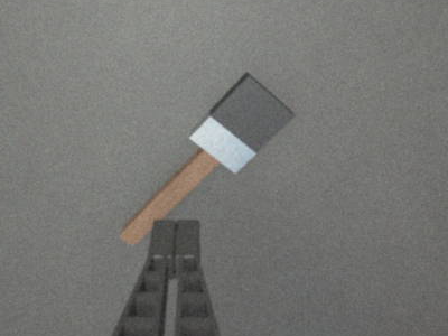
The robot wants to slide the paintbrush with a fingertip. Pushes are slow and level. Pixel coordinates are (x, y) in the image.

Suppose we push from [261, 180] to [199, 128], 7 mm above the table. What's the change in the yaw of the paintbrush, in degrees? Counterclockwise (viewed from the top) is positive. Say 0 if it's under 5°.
27
